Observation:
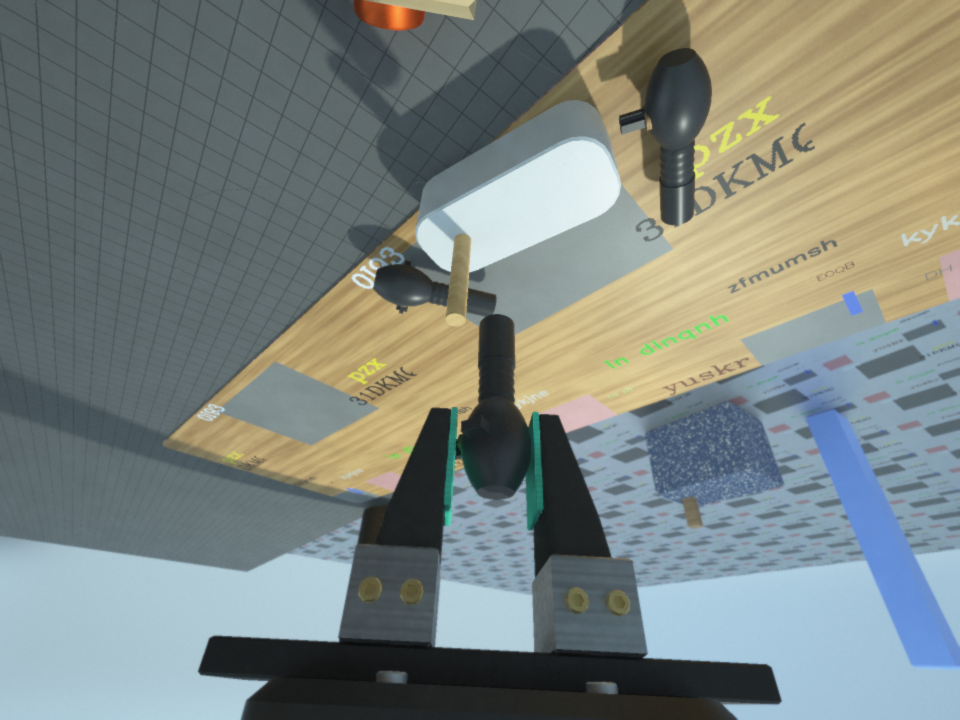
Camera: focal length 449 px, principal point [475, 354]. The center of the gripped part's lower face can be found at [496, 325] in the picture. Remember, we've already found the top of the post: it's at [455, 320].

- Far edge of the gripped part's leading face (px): [495, 336]
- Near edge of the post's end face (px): [455, 313]
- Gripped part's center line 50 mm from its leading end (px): [495, 470]
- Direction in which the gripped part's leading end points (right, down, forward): [0.03, -0.79, 0.62]
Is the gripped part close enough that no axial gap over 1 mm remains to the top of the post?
Yes
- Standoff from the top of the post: 0 mm
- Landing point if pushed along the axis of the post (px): [496, 324]
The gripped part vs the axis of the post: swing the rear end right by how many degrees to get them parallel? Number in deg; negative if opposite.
0
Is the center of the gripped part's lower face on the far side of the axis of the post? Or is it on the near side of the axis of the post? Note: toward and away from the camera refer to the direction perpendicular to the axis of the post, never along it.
Far side
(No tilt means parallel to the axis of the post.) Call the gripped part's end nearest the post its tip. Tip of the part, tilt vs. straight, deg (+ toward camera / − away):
-3°
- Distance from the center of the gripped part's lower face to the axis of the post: 14 mm
